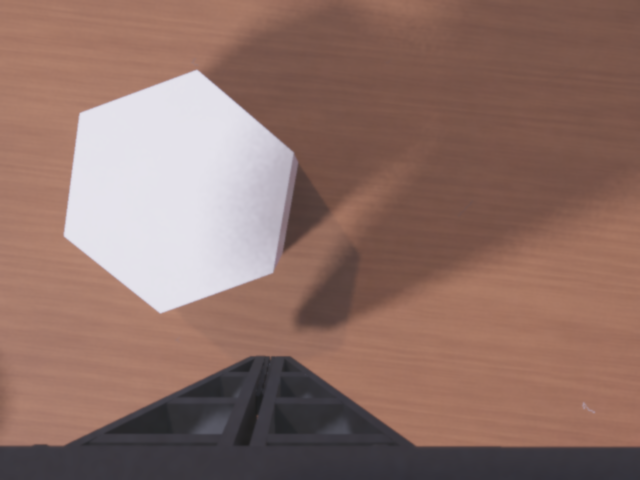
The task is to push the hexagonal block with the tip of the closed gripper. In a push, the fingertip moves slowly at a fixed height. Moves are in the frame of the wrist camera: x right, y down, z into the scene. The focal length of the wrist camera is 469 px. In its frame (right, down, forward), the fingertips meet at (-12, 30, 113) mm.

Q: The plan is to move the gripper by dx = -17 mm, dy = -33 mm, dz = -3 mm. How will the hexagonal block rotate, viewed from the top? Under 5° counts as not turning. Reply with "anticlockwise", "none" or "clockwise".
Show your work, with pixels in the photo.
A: The push goes from (270, 364) to (195, 228).
In the photo, it goes mostly up.
The center of mass is at (196, 194). Projected to the push's height, it's at (201, 194).
The push's line passes left of the center of mass.
Pushing up, left of the center of mass, turns it clockwise.
Answer: clockwise
